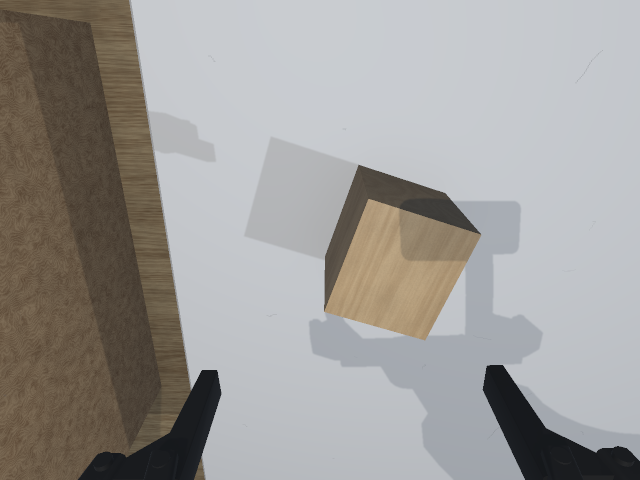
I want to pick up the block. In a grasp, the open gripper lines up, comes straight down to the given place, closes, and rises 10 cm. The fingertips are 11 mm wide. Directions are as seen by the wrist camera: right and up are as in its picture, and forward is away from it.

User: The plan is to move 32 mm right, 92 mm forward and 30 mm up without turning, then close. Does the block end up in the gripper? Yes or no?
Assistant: Yes

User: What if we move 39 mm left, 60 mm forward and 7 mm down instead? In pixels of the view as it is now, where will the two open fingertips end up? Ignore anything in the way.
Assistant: [170, 353] and [353, 349]

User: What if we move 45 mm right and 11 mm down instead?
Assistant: [351, 414] and [619, 410]
